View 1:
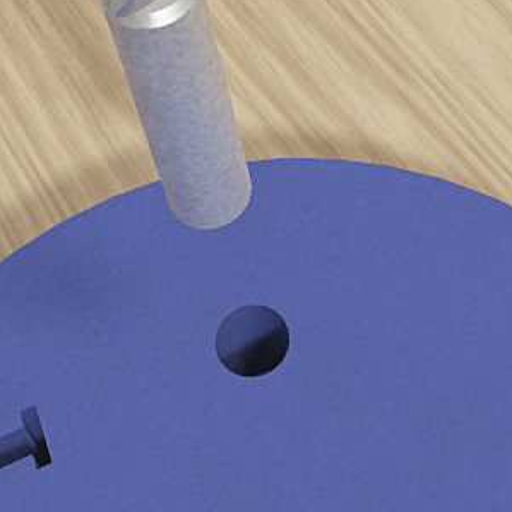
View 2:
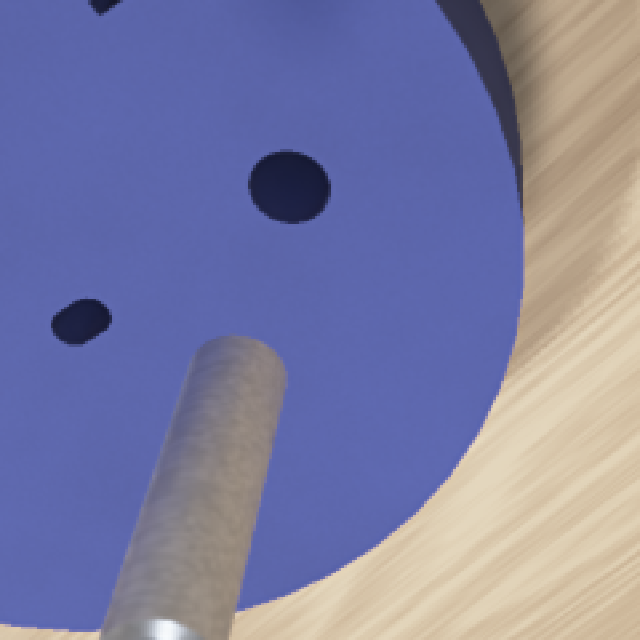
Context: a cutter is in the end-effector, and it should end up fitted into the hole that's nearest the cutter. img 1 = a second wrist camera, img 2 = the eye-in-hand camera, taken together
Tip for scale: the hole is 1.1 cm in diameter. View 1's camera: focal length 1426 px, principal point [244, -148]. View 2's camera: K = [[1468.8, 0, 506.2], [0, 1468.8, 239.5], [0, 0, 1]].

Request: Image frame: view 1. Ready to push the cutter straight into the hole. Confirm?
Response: Yes. It's lined up and straight, so push it straight in.
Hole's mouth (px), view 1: [252, 340]
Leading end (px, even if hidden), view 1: [210, 194]
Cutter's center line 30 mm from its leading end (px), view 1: [171, 58]
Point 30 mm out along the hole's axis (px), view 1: [224, 243]
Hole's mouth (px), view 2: [289, 187]
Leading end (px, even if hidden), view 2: [239, 370]
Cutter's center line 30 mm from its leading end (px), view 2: [187, 559]
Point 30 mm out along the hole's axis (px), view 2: [256, 306]
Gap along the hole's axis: 43.0 mm
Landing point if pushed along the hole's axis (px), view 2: [289, 188]
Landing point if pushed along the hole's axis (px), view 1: [252, 340]

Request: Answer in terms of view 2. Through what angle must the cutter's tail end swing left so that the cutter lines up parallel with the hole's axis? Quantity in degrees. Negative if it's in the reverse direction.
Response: 0
